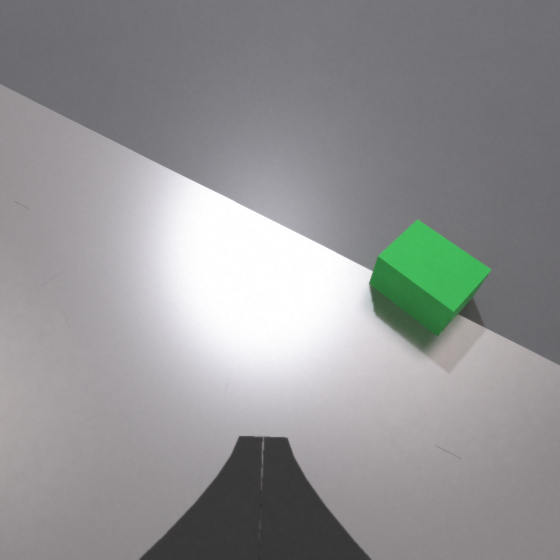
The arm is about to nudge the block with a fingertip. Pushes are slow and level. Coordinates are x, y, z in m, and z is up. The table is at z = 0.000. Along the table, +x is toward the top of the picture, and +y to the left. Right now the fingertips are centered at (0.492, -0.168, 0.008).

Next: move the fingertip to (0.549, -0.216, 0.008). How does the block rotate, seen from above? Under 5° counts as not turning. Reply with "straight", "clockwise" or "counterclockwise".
clockwise
